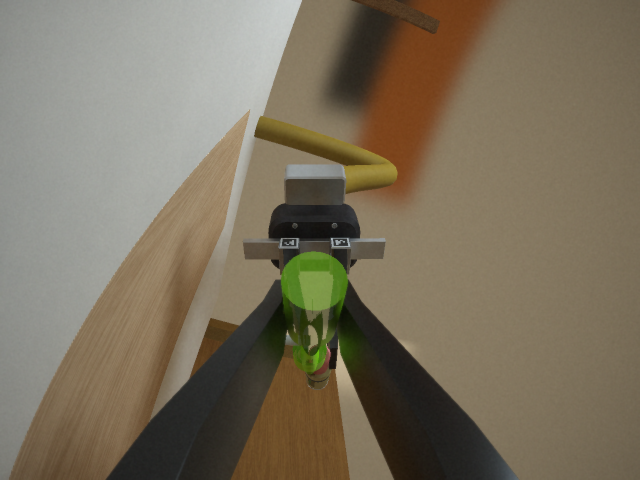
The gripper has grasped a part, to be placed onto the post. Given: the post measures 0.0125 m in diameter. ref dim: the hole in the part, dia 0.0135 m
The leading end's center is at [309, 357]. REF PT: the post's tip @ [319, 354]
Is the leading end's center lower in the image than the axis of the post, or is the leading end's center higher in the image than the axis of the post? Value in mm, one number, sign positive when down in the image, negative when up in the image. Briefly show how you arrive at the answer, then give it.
Leading end at [309, 357], post at [319, 354]
Gap along the axis ≈ 1.6 mm
Pushed straight on, it lands at [309, 357]
Its miss has a component of 3.6 px down in the image
Scale that way ≈ 1.72 px/mm
Offset = 3.6 / 1.72 = 2.1 mm
So: 2.1
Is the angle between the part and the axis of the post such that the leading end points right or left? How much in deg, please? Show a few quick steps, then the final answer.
Leading end at [309, 357]
50 mm back along its center line: [311, 326]
If it were straight, that would be at [308, 331]
The difference has a component of 3.0 px right
At about 2.45 px/mm, that's 3.0 / 2.45 = 1.2 mm
Its back end leans asin(1.2 / 50) = 1° that way, so its leading end points left
So: 1 degree left
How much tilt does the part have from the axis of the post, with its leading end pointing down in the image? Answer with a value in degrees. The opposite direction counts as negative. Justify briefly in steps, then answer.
Leading end at [309, 357]
50 mm back along its center line: [311, 326]
If it were straight, that would be at [308, 331]
The difference has a component of 4.3 px up in the image
At about 2.31 px/mm, that's 4.3 / 2.31 = 1.9 mm
Its back end leans asin(1.9 / 50) = 2° that way, so its leading end points down in the image
So: 2
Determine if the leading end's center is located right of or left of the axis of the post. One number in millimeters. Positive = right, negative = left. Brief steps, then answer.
Leading end at [309, 357], post at [319, 354]
Gap along the axis ≈ 1.6 mm
Pushed straight on, it lands at [309, 357]
Its miss has a component of 10.2 px left
Scale that way ≈ 1.8 px/mm
Offset = 10.2 / 1.8 = 5.7 mm
So: -5.7
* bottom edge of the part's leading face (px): [309, 372]
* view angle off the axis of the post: 13 degrees
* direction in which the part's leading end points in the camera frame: [-0.05, 0.57, 0.82]
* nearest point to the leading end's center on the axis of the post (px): [319, 353]
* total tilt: 3 degrees
